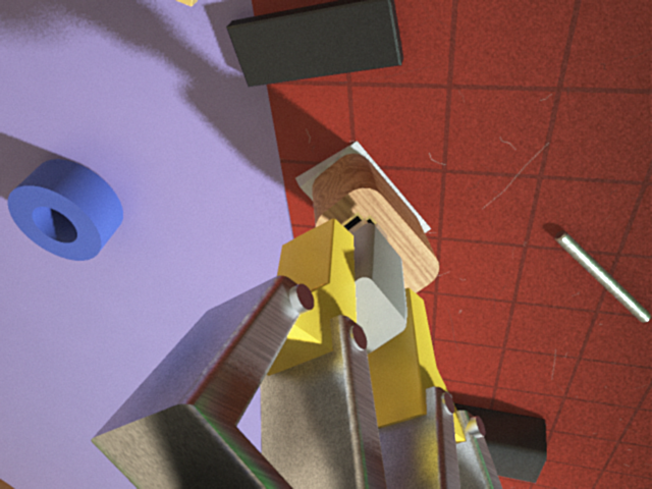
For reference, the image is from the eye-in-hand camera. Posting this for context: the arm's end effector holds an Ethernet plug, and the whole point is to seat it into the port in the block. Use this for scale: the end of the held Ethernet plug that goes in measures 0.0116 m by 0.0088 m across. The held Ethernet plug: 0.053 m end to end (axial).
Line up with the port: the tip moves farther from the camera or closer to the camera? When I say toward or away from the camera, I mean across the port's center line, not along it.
Farther

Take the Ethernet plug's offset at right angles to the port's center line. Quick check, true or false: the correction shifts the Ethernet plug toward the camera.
False

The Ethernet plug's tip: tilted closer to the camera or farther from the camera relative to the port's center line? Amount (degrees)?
Farther, 13°
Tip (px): (367, 239)
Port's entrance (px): (360, 234)
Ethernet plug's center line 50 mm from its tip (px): (361, 311)
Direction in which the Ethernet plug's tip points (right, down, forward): [0.10, -0.31, 0.94]
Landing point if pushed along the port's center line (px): (364, 227)
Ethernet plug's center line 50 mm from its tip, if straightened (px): (396, 350)
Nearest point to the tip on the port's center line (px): (363, 246)
